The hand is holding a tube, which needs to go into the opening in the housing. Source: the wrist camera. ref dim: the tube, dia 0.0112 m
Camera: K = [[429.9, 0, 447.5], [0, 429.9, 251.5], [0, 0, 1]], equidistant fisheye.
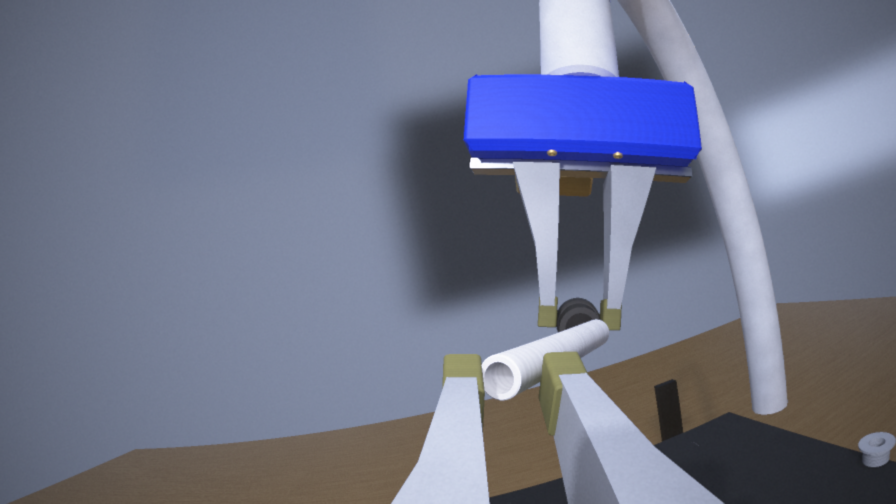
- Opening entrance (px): [580, 328]
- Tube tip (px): [596, 333]
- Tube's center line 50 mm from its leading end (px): [554, 353]
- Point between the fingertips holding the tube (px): [510, 377]
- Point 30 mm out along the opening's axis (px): [585, 342]
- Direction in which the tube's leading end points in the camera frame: [0.57, 0.04, 0.82]
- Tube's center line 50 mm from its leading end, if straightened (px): [614, 368]
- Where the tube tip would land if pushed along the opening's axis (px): [589, 320]

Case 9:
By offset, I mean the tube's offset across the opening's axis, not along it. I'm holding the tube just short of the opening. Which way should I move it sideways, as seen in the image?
Left.

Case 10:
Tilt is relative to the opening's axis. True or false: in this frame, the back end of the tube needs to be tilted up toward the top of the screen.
False

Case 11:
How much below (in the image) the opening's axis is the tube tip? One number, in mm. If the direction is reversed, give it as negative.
-3.8
